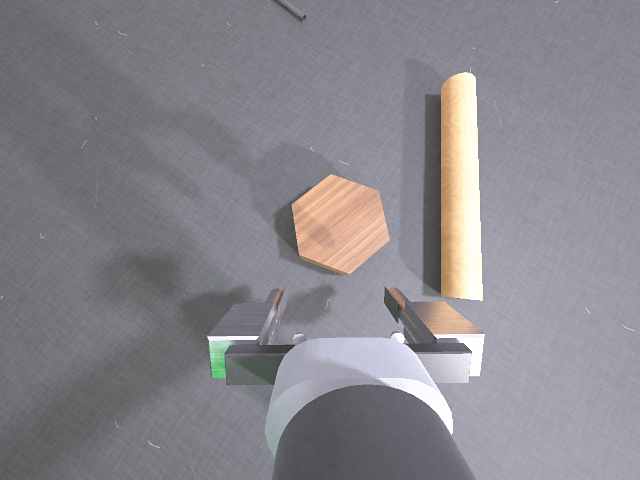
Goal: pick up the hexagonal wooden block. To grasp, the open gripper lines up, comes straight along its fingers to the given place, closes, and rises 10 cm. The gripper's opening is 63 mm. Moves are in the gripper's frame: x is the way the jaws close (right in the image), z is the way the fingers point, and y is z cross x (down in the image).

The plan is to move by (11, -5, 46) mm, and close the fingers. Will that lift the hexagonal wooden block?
No.

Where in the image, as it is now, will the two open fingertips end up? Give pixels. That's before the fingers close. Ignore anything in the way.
(306, 268) and (381, 267)

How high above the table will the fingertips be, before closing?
18 mm

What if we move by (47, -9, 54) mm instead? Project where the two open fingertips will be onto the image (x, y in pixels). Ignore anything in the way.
(348, 260) and (421, 259)
